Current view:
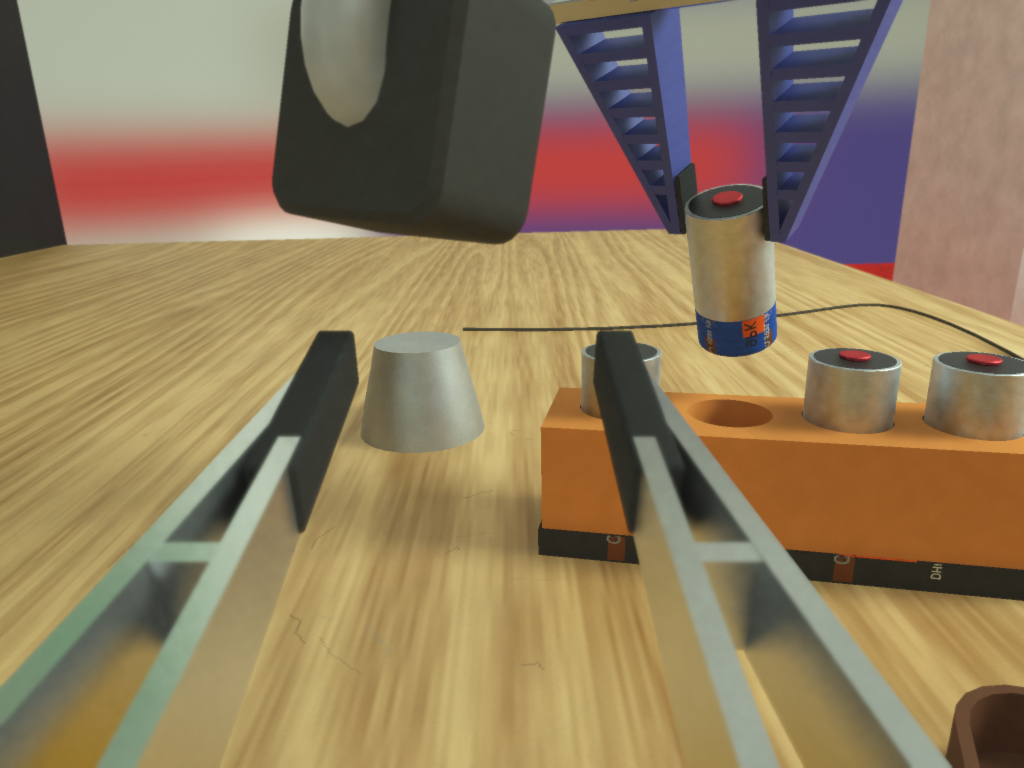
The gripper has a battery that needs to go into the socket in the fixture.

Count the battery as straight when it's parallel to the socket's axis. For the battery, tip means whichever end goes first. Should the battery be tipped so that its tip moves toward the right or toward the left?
Its tip should move toward the left.

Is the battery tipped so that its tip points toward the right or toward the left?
Its tip points toward the right.

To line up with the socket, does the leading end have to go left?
yes

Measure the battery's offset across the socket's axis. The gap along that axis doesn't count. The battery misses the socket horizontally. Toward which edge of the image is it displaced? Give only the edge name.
right

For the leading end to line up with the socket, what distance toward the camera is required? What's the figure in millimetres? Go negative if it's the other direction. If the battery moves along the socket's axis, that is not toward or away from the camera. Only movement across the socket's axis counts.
22

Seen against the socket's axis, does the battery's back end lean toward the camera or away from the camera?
toward

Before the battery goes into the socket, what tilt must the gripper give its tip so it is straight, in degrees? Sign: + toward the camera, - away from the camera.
+19.6°

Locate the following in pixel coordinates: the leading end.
(737, 336)

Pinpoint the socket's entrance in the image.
(729, 412)

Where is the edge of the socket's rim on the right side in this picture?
(773, 416)

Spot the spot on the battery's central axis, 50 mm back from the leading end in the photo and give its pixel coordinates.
(727, 200)

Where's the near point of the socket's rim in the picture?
(728, 426)

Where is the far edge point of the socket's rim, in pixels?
(730, 399)

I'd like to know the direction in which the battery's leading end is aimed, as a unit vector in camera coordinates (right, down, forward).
[0.24, 0.80, 0.55]

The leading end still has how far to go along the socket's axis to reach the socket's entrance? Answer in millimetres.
20 mm

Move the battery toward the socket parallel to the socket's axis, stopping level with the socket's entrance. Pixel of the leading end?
(733, 391)

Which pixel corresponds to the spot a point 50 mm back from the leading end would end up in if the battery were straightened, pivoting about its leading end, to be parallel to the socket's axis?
(748, 186)
